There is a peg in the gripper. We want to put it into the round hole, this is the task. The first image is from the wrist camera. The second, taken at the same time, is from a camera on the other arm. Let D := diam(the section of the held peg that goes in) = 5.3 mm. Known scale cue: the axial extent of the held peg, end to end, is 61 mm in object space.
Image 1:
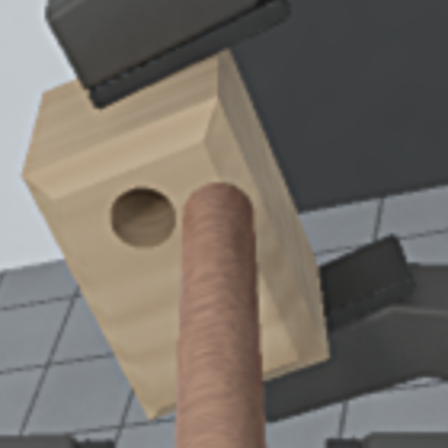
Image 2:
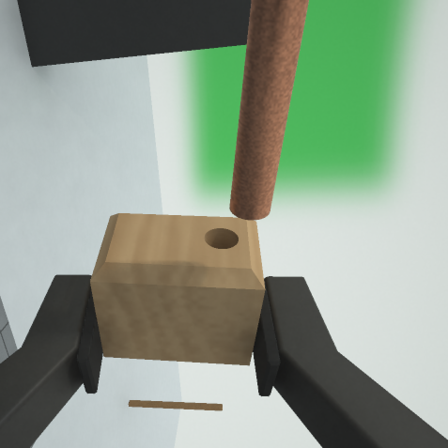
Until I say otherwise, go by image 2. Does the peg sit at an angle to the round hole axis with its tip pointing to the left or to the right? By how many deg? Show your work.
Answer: Tip at [249, 208]
20 mm back along its center line: [274, 36]
If it were straight, that would be at [274, 36]
The difference has a component of 0.0 px to the right
At about 10.33 px/mm, that's 0.0 / 10.33 = 0.0 mm
Its rear end leans asin(0.0 / 20) = 0° that way
So: 0°
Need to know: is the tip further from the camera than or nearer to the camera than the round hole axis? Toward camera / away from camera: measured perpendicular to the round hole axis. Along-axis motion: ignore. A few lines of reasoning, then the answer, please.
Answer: Image 2: tip at [249, 208], round hole at [221, 238]
Image 1: tip at [218, 214], round hole at [143, 218]
Let g be the gap along the axis, d the offset away from image 2's camera, and s the offset to the right in image 2
s ≈ 3.5 mm
In image 2 it looks 4.1 mm out along the axis: 0.8 g + 0.6 d - 0.02 s = 4.1
In image 1 it looks 5.6 mm across the axis (right is positive): -0.92 d - 0.39 s = 5.6
Solving: g = 10.9 mm, d = -7.6 mm
So: Nearer
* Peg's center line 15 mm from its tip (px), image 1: [219, 314]
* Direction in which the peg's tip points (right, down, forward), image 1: [0.01, -0.57, 0.82]
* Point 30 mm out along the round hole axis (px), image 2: [241, 27]
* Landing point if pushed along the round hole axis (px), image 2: [240, 271]
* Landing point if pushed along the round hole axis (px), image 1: [218, 155]
